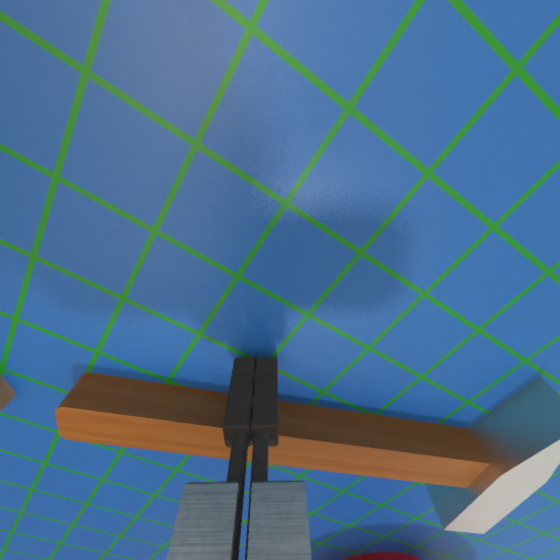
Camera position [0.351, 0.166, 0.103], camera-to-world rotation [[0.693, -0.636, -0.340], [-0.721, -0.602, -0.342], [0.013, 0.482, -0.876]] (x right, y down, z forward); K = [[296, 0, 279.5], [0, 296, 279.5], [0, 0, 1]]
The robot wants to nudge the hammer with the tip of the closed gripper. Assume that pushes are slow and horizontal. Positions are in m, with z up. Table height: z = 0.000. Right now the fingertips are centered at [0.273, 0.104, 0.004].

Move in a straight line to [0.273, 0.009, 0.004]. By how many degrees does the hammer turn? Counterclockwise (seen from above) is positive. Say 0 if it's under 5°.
29

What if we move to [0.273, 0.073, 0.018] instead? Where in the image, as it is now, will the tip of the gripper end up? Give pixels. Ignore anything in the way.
[305, 426]
